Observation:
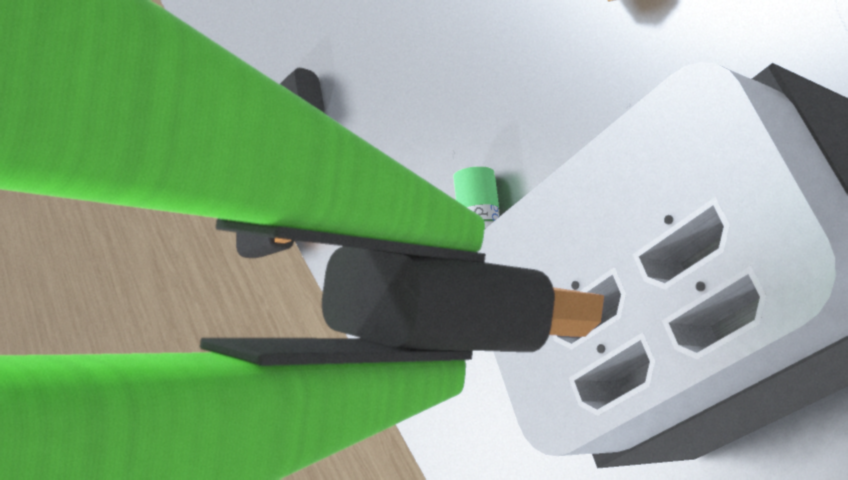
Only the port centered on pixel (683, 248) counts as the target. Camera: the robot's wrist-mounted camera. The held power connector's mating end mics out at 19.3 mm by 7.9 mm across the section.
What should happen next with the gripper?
Turn the held power connector 36.3 degrees counterclockwise, as seen from its tail end. Move the held power connector 14.6 mm toward the top of the picture and 6.0 mm to the near side. Then push it straight in.
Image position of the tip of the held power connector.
x=560, y=309
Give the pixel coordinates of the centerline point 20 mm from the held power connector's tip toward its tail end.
x=482, y=303
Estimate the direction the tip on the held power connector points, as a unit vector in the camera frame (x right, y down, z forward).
[0.75, 0.10, 0.65]
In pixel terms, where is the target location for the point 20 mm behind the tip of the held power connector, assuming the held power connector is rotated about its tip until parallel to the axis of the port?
x=482, y=303
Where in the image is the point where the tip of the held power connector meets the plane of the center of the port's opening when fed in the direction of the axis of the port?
x=648, y=317
